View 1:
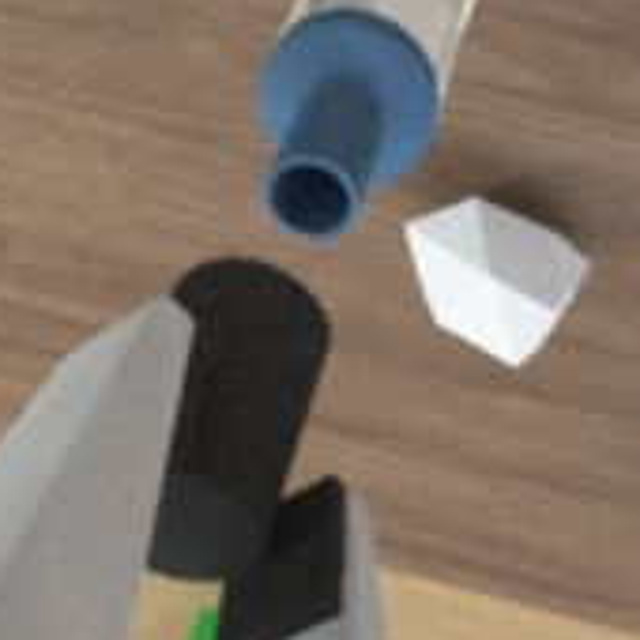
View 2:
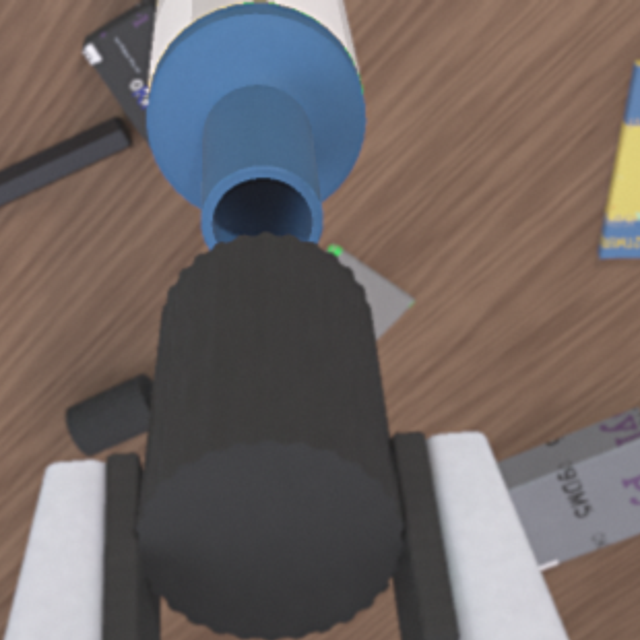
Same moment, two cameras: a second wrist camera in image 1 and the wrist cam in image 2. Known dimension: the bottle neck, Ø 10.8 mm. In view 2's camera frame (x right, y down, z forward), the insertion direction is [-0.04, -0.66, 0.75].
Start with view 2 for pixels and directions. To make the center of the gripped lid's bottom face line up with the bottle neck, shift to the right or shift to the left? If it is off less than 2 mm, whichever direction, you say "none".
none
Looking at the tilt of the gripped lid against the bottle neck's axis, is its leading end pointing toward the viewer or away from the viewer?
away
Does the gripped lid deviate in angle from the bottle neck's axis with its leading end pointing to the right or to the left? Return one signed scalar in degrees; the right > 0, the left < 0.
+1.2
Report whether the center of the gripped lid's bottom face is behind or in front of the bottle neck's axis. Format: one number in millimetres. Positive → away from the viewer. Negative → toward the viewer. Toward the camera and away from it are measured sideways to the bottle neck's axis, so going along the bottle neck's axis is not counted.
-2.0
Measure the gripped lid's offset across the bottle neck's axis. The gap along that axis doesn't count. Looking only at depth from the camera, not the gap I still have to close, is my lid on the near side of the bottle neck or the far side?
It's on the near side.
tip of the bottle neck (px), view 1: [310, 200]
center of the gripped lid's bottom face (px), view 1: [250, 322]
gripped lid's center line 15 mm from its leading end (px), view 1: [203, 439]
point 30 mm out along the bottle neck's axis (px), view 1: [235, 391]
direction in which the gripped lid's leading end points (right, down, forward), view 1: [0.21, -0.72, 0.66]
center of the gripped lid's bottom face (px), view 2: [266, 329]
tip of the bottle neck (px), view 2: [262, 224]
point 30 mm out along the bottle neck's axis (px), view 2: [274, 438]
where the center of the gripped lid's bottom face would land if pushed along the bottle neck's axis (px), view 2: [260, 203]
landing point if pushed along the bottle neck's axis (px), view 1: [297, 208]
